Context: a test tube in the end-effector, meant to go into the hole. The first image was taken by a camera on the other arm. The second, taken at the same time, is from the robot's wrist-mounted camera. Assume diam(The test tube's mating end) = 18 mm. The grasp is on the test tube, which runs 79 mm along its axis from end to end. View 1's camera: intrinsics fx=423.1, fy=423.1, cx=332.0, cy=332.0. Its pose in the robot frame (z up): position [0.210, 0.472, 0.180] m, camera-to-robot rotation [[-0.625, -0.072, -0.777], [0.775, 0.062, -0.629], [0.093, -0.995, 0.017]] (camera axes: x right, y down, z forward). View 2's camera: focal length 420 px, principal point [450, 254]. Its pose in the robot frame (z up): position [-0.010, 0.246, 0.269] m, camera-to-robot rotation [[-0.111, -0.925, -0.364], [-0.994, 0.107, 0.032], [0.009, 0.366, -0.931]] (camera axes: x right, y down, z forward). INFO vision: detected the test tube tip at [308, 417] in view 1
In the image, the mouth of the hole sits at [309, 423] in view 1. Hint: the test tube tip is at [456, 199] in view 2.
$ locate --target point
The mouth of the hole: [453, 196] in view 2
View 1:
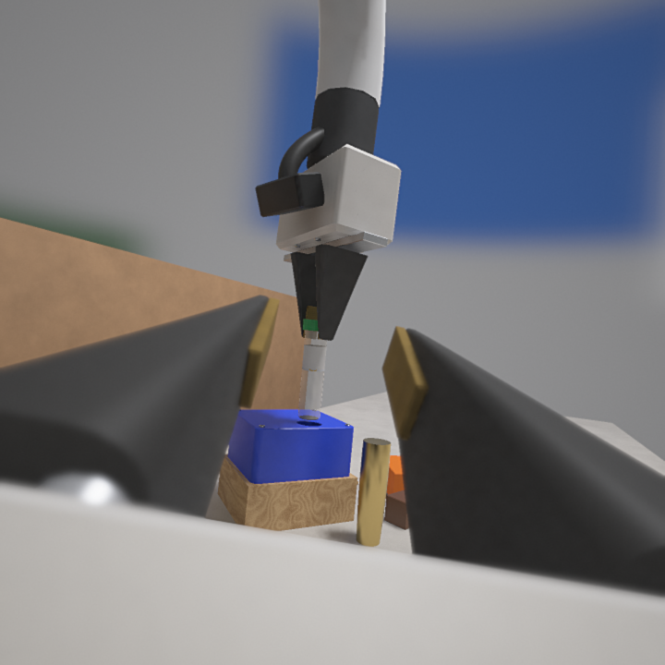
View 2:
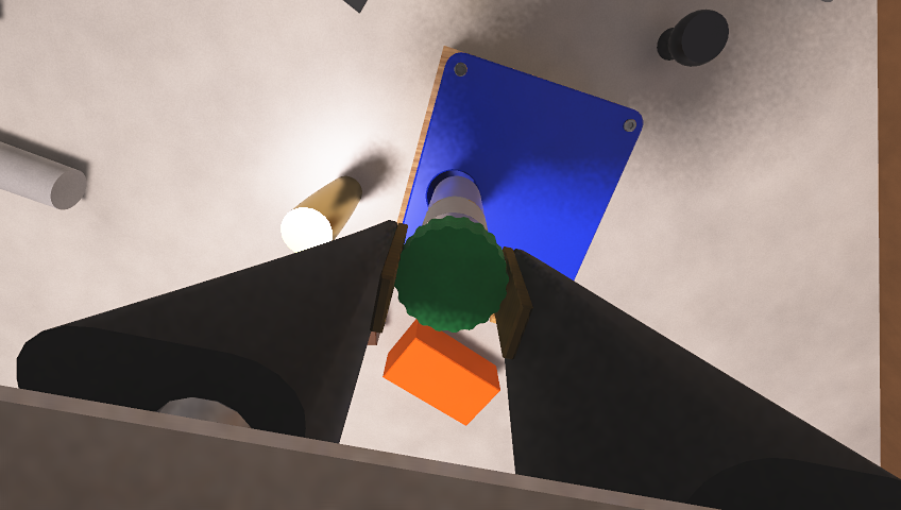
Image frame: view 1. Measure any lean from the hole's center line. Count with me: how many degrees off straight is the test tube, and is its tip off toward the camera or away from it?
3 degrees, away from the camera.
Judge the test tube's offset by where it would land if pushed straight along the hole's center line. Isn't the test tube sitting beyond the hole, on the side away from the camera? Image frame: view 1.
Yes
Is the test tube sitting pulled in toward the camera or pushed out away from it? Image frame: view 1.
Pushed out away from the camera, 1.0 mm.
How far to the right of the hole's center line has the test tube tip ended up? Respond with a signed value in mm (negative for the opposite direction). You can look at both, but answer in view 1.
-0.7
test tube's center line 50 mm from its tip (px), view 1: [314, 356]
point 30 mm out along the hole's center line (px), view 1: [312, 386]
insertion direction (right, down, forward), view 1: [-0.09, 1.00, -0.02]
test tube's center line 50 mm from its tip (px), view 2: [454, 238]
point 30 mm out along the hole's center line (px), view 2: [454, 219]
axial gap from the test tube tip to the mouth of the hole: 4.3 mm
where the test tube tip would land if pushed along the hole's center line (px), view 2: [456, 197]
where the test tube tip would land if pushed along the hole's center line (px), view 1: [308, 423]
